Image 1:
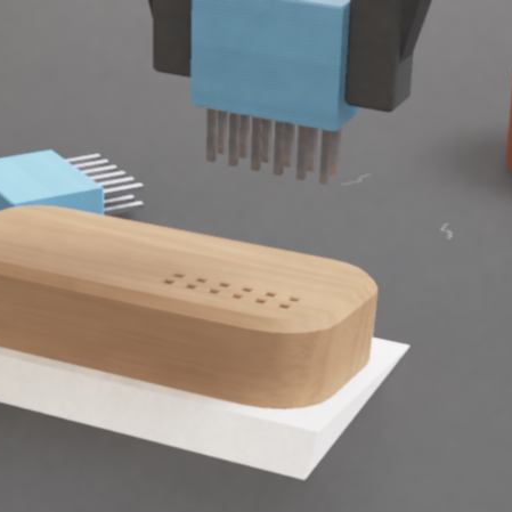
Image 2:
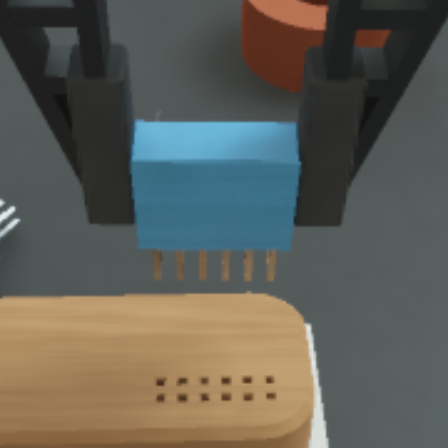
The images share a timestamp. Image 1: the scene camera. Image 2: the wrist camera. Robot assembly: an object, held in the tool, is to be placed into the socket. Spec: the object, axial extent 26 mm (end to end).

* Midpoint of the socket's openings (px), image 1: (229, 290)
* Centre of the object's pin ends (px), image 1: (271, 167)
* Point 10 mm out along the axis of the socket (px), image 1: (234, 220)
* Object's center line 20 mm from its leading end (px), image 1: (276, 31)
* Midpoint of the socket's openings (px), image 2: (214, 388)
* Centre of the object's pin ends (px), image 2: (214, 269)
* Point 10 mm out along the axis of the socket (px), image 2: (214, 345)
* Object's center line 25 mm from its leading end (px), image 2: (215, 145)
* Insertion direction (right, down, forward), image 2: [0.01, 0.71, 0.70]
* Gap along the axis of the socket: 15.3 mm
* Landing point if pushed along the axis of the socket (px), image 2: (215, 337)
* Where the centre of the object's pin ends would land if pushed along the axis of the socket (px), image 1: (263, 270)
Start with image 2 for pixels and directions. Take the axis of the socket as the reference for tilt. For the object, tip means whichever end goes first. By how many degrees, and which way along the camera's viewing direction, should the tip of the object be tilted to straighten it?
9° toward the camera
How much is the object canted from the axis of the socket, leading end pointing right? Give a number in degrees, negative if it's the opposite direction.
-1
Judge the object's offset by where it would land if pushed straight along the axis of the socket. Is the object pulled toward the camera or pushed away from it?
pushed
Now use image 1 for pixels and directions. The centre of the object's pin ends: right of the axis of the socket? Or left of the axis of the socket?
Right
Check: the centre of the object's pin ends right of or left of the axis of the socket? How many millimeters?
Right, 4.5 mm
